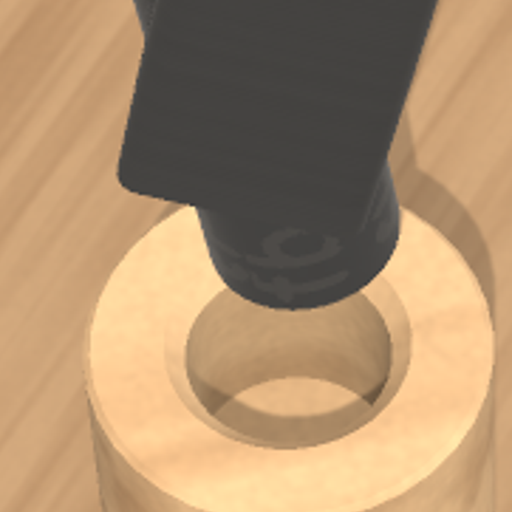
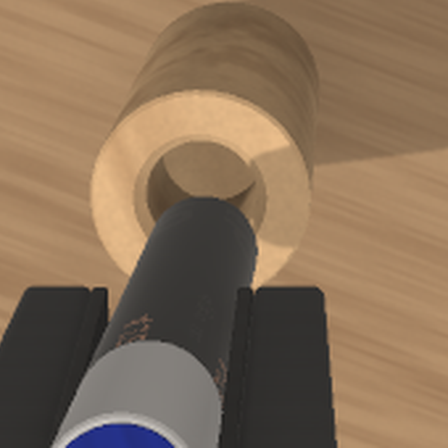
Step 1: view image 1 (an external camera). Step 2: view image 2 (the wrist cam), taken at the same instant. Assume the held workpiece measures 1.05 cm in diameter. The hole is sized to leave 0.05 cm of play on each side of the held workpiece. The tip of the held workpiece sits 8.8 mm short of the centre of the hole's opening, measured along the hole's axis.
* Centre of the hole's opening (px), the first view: [287, 343]
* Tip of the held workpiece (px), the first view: [305, 233]
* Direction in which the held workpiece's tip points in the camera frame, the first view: [0.17, 0.61, 0.77]
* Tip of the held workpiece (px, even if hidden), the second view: [203, 250]
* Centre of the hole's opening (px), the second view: [200, 199]
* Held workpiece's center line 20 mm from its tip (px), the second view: [173, 338]
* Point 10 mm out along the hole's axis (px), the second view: [187, 245]
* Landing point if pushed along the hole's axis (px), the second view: [213, 208]
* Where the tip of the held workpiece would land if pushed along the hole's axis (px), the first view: [310, 324]

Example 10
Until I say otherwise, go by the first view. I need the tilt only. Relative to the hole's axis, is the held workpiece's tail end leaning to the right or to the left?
Left

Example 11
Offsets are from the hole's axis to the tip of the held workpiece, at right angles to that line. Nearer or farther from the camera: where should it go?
nearer

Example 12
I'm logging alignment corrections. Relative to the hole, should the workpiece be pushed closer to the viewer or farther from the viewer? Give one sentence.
It should be pushed closer to the viewer.

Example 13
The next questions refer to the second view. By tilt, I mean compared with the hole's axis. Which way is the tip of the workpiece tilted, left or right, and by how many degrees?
Right, 1.8 degrees

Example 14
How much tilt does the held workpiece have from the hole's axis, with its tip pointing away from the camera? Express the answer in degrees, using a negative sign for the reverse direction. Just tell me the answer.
+7.0

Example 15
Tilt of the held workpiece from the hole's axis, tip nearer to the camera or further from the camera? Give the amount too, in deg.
7.0° further
